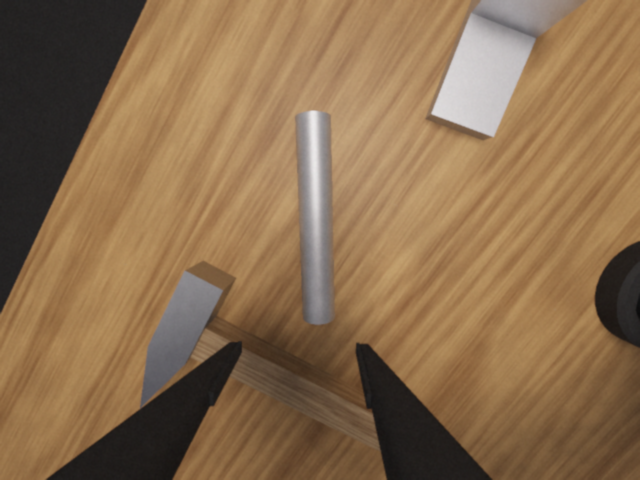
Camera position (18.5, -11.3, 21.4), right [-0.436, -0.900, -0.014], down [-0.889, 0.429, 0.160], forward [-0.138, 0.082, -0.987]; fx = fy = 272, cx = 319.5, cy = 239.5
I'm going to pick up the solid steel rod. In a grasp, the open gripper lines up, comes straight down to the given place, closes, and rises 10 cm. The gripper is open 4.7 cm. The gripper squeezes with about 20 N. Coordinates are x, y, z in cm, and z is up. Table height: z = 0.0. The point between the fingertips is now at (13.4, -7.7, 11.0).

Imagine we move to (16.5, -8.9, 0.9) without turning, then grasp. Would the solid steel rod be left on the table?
No.

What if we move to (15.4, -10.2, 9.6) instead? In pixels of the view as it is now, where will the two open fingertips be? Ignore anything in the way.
(279, 270) and (384, 271)

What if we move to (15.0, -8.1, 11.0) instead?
(232, 308) and (348, 309)
